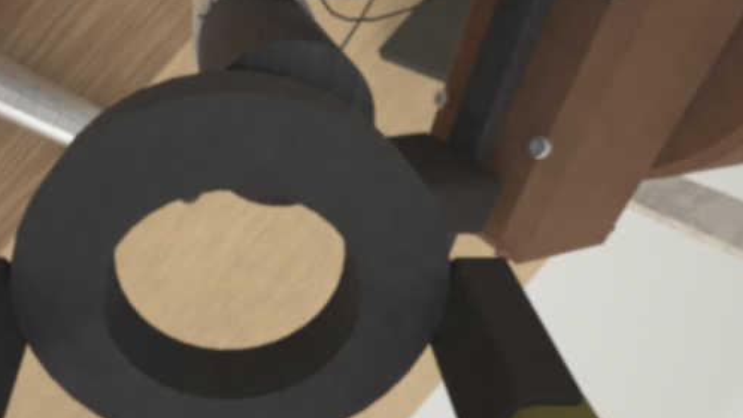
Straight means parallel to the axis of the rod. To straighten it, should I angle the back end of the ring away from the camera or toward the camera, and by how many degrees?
Away from the camera, 4 degrees

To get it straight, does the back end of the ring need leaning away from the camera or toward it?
Away from the camera

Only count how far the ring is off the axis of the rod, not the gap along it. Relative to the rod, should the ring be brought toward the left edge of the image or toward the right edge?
It should be brought toward the right edge.

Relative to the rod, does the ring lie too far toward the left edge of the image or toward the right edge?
It lies too far toward the left edge.

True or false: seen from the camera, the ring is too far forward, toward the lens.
False

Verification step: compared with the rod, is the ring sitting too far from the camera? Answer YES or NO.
YES

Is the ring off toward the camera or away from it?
away
